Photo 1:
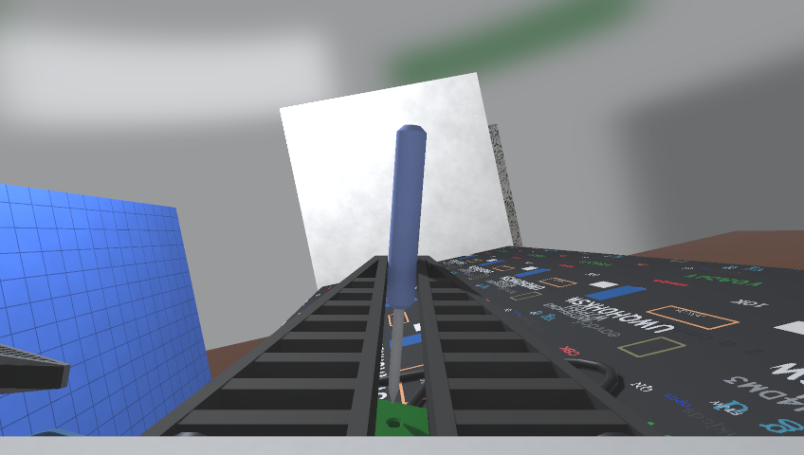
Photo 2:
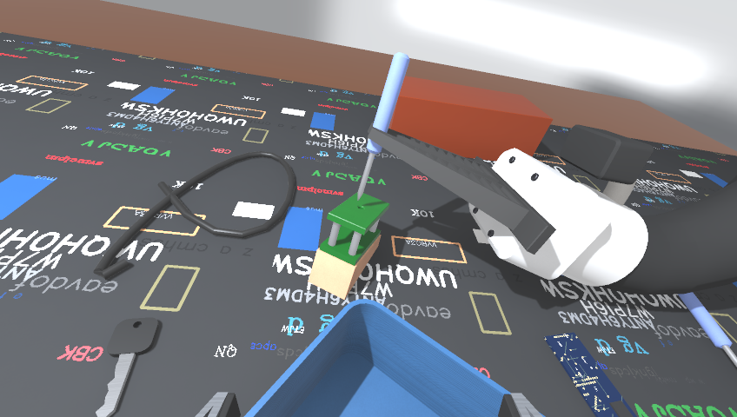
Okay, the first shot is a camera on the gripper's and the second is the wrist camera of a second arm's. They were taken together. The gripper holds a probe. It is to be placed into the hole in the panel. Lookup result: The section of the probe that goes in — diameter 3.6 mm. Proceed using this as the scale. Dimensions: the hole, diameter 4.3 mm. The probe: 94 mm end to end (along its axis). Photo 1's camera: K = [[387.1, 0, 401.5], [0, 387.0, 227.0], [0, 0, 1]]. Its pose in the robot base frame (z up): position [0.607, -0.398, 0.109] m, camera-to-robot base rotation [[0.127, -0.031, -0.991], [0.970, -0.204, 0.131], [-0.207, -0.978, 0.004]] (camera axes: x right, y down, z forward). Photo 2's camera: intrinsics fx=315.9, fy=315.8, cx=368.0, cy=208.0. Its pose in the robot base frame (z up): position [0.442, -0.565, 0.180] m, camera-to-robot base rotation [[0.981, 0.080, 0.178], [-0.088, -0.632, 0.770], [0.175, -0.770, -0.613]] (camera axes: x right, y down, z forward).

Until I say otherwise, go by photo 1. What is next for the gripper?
Tilt the probe's back end 4 deg to the left, pivoting on its tip. Move the probe 1 mm to the right and 3 mm toward the viewer. Then guide it straight in.
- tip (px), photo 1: [392, 403]
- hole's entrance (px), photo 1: [394, 422]
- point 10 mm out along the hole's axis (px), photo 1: [394, 393]
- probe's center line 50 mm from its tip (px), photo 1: [402, 260]
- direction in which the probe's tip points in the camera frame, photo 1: [-0.07, 0.99, 0.11]
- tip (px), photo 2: [358, 200]
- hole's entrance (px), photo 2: [361, 207]
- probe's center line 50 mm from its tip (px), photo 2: [380, 128]
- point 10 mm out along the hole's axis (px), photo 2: [364, 194]
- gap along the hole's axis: 5 mm
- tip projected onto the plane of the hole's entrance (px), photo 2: [356, 206]
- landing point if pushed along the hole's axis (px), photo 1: [392, 416]
